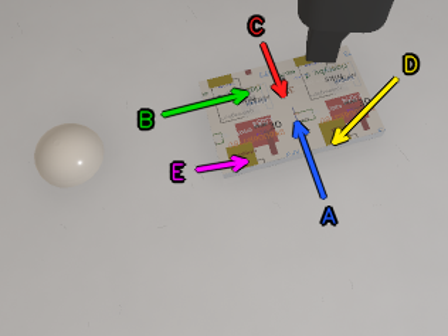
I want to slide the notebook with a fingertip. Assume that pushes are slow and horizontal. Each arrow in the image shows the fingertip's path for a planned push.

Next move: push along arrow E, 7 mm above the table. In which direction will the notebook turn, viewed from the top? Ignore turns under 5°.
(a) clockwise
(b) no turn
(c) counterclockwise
c

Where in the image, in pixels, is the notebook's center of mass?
[288, 108]

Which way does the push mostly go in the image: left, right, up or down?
right
